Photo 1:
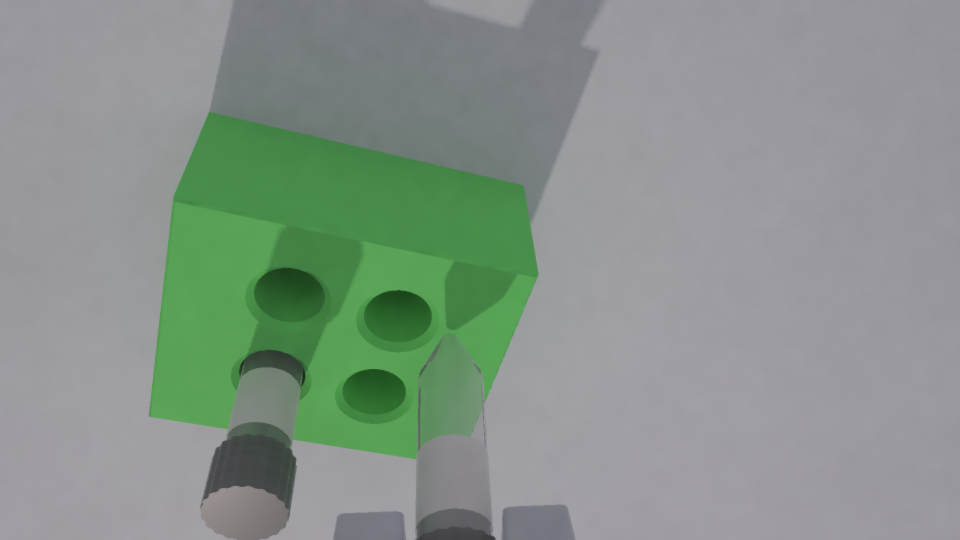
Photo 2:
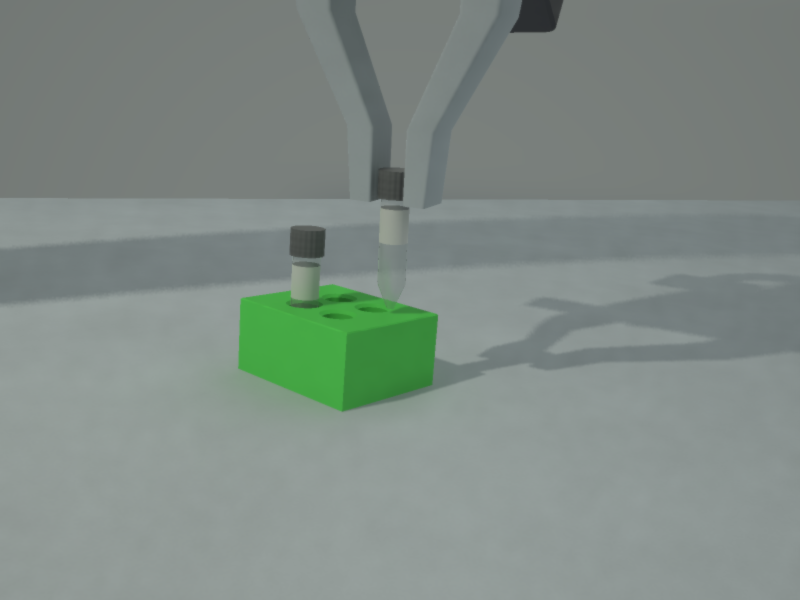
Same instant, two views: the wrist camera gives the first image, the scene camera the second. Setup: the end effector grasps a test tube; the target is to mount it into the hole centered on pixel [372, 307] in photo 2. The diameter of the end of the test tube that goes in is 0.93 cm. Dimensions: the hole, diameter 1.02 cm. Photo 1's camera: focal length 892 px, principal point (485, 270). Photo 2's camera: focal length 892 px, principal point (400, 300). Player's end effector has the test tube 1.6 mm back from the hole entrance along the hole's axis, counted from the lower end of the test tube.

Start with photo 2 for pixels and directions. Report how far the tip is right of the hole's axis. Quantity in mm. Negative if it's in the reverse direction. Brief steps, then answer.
Tip at (390, 308), hole at (372, 307)
Gap along the axis ≈ 1.6 mm
Pushed straight in, it lands at (389, 312)
Its miss has a component of 17.4 px right
Scale that way ≈ 3.0 px/mm
Offset = 17.4 / 3.0 = 5.8 mm
Answer: +5.8
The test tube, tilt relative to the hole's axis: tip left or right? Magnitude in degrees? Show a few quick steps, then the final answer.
Tip at (390, 308)
30 mm back along its center line: (394, 218)
If it were straight, that would be at (396, 218)
The difference has a component of 2.2 px left
At about 3.11 px/mm, that's 2.2 / 3.11 = 0.7 mm
Its tail end leans asin(0.7 / 30) = 1° that way, so its tip points right
Answer: 1° right
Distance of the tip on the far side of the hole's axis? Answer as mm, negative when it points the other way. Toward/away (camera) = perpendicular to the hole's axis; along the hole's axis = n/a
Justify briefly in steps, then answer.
Photo 2: tip at (390, 308), hole at (372, 307)
Photo 1: tip at (449, 339), hole at (397, 321)
Let g be the gap along the axis, d the offset away from photo 2's camera, and s the offset to the right in photo 2
s ≈ 5.8 mm
In photo 2 it looks 0.3 mm out along the axis: 0.97 g + 0.24 d = 0.3
In photo 1 it looks 2.4 mm out along the axis: 0.65 g - 0.66 d - 0.39 s = 2.4
Solving: g = 1.7 mm, d = -5.4 mm
Answer: -5.4
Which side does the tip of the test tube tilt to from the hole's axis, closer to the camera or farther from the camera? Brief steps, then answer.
If it were straight, the test tube would be seen about 76° from end-on
It's seen about 74° from end-on
Its tail end leans 76 - 74 = 2° closer to the camera, so its tip points farther from the camera
Answer: Farther
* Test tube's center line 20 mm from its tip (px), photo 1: (452, 444)
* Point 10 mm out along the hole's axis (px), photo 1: (396, 367)
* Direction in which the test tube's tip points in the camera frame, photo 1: [-0.05, -0.64, 0.77]
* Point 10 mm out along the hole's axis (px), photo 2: (374, 278)
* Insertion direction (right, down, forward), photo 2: [-0.07, 0.97, 0.23]
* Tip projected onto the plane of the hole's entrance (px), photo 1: (449, 331)
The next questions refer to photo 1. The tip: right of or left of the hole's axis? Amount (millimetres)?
7.7 mm right
